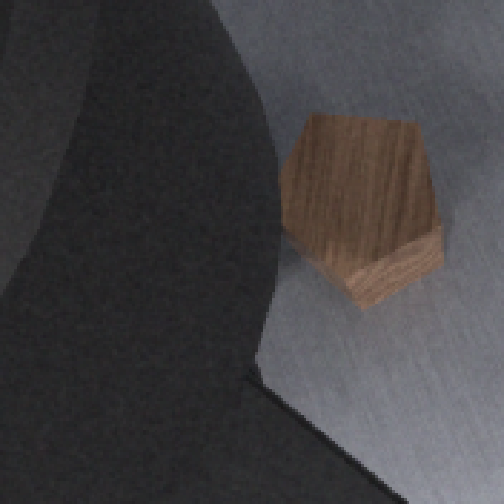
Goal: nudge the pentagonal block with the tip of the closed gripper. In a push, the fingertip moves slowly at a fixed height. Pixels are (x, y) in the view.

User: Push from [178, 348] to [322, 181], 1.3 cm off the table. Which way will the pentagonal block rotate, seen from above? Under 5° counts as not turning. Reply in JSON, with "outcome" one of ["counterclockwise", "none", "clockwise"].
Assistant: {"outcome": "clockwise"}
